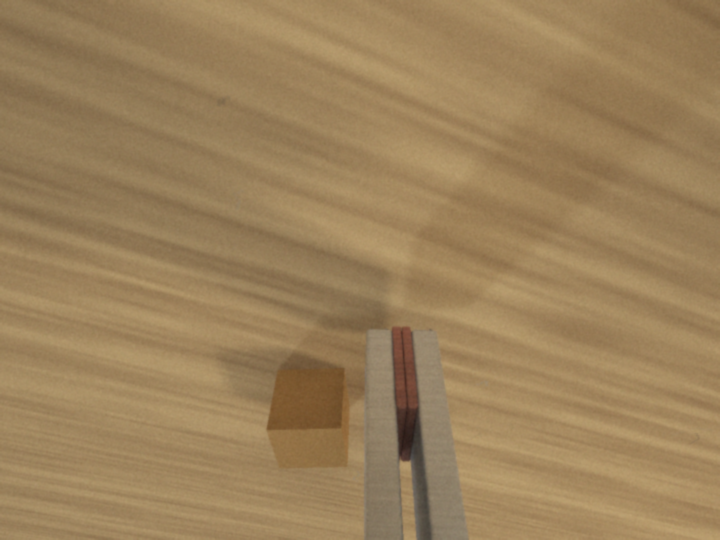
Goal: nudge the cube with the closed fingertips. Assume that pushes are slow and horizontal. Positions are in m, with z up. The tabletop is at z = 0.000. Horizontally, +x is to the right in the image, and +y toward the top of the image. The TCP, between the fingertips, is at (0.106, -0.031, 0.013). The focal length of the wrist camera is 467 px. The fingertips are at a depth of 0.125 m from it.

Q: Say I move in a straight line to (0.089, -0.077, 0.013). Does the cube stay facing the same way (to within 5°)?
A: No.
